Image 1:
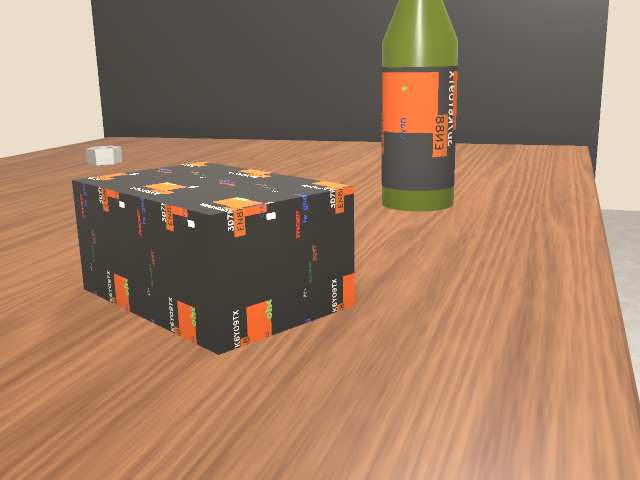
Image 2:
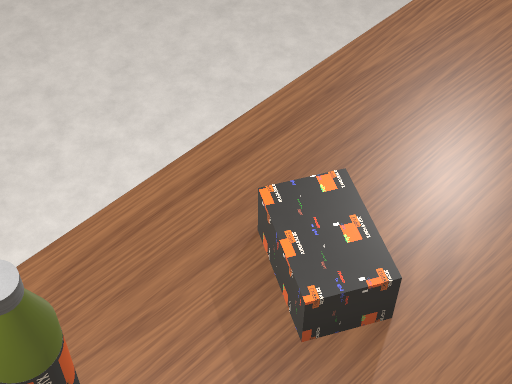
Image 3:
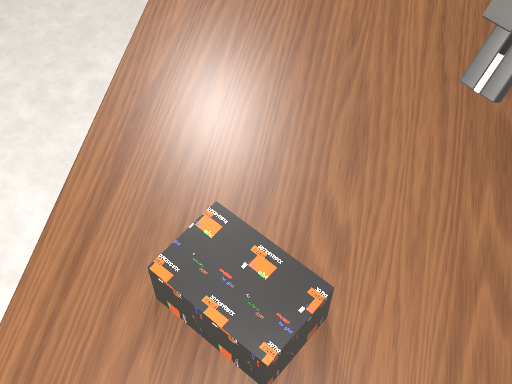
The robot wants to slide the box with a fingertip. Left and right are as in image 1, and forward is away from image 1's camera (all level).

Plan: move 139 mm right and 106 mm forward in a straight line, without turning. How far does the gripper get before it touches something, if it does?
All the way
